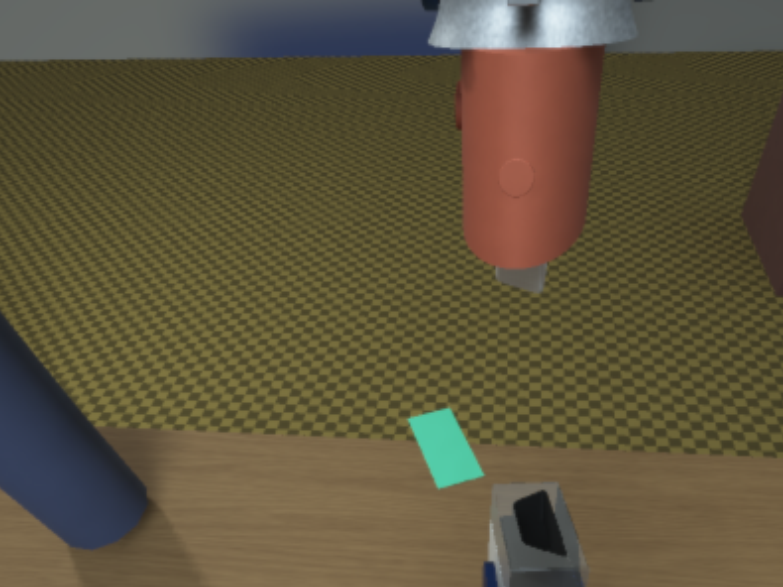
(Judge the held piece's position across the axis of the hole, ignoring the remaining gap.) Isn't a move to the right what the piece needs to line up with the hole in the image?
Yes

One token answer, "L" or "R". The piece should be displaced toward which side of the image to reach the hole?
R

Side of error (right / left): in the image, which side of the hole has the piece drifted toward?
Left

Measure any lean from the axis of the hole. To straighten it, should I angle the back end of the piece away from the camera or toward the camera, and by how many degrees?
Away from the camera, 7 degrees

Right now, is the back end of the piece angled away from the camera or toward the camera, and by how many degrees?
Toward the camera, 7 degrees

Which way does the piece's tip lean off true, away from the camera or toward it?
Away

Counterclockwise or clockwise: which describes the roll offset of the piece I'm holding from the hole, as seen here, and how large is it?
Clockwise, 13°.

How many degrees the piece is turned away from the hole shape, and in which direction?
13° clockwise

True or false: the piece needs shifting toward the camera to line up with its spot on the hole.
True

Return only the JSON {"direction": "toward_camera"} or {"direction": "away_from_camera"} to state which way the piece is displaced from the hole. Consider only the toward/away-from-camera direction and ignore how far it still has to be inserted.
{"direction": "away_from_camera"}
